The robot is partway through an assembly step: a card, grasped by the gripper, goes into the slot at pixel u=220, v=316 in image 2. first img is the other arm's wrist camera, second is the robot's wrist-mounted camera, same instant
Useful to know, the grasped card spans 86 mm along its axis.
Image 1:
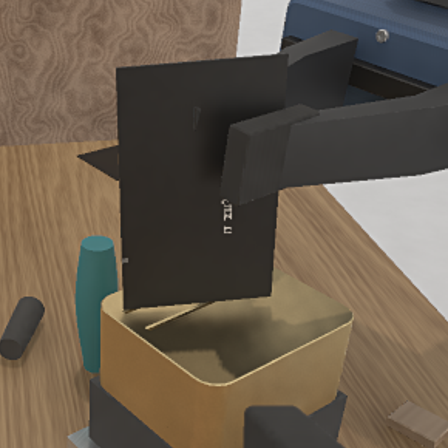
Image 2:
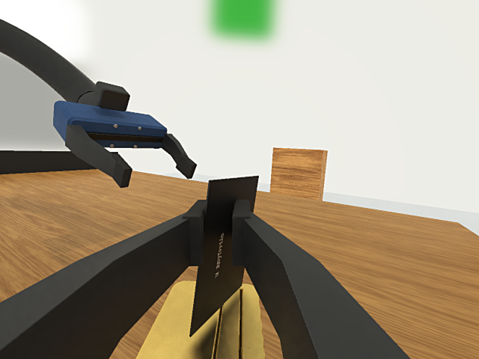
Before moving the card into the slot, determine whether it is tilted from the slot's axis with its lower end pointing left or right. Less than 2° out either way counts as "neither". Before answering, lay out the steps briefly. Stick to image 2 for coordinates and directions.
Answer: Lower end at (220, 306)
50 mm back along its center line: (230, 234)
If it were straight, that would be at (223, 233)
The difference has a component of 7.1 px right
At about 1.62 px/mm, that's 7.1 / 1.62 = 4.4 mm
Its tail end leans asin(4.4 / 50) = 5° that way, so its lower end points left
So: left
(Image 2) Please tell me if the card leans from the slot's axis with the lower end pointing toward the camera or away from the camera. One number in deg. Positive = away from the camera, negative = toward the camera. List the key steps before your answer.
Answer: If it were straight, the card would be seen about 50° from end-on
It's seen about 49° from end-on
Its tail end leans 50 - 49 = 1° toward the camera, so its lower end points away from the camera
So: 1
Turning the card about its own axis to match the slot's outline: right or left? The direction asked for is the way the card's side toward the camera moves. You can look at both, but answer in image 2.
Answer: right
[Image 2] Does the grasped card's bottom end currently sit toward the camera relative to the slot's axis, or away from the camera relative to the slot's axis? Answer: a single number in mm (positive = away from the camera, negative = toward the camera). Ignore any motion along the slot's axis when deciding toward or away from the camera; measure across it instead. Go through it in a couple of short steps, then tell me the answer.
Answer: Image 2: lower end at (220, 306), slot at (220, 316)
Image 1: lower end at (197, 303), slot at (205, 303)
Let g be the gap along the axis, d the offset away from image 2's camera, and s the offset to the right in image 2
s ≈ -0.2 mm
In image 2 it looks 5.2 mm out along the axis: 0.74 g + 0.67 d = 5.2
In image 1 it looks 0.0 mm out along the axis: 0.84 g - 0.42 d + 0.34 s = 0.0
Solving: g = 2.6 mm, d = 4.9 mm
So: 4.9
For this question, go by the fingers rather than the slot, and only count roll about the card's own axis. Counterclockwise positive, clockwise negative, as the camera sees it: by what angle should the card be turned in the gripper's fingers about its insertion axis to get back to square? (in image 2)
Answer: 30°
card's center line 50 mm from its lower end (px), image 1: (199, 171)
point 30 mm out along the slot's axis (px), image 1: (212, 231)
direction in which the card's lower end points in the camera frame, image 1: [0.07, 0.87, 0.49]
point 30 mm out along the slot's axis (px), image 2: (222, 272)
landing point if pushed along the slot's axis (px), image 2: (220, 310)
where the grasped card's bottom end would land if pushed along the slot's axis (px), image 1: (196, 308)
